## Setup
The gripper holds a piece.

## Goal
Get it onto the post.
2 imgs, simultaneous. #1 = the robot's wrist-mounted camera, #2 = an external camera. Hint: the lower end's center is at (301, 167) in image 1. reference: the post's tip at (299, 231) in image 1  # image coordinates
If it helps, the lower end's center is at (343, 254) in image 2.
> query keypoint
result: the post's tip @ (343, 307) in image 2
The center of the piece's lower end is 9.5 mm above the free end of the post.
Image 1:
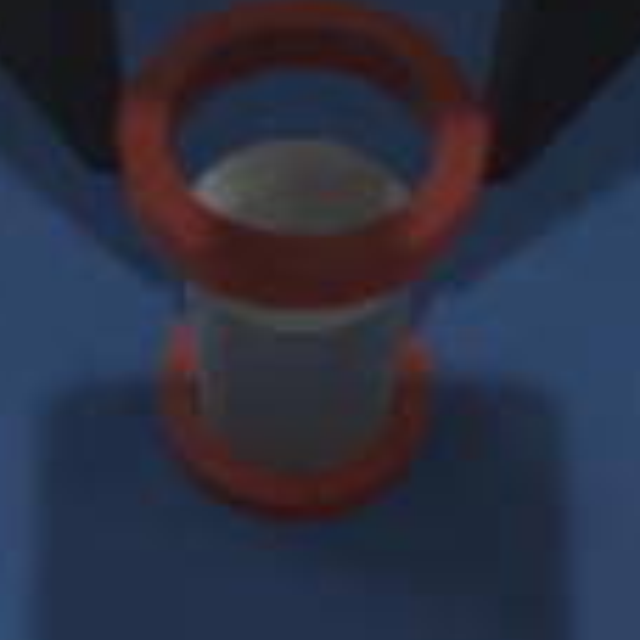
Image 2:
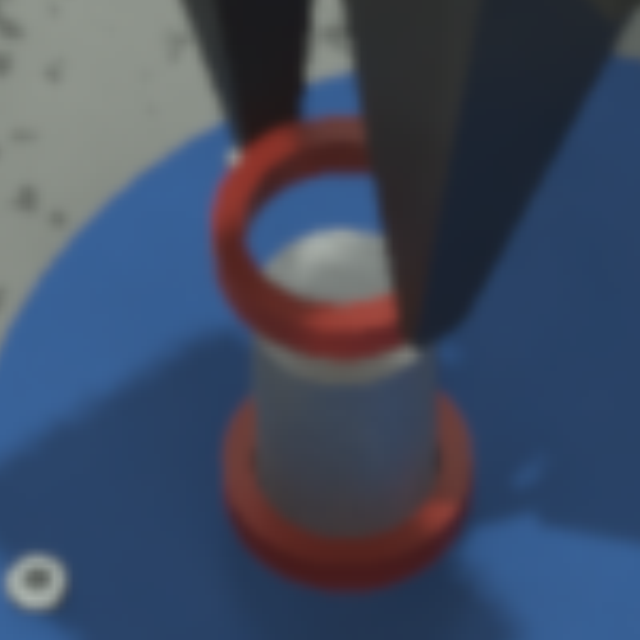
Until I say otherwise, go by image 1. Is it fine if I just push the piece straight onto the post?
Yes. It's lined up and straight, so guide it straight on.
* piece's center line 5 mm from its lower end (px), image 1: (303, 130)
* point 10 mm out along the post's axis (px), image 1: (301, 165)
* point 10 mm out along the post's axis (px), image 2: (342, 252)
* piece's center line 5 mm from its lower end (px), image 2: (343, 226)
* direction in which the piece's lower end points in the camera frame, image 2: [-0.02, 0.55, 0.83]
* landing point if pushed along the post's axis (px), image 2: (344, 307)
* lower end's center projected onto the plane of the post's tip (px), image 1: (299, 230)
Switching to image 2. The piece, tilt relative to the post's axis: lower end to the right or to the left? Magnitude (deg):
0.0°
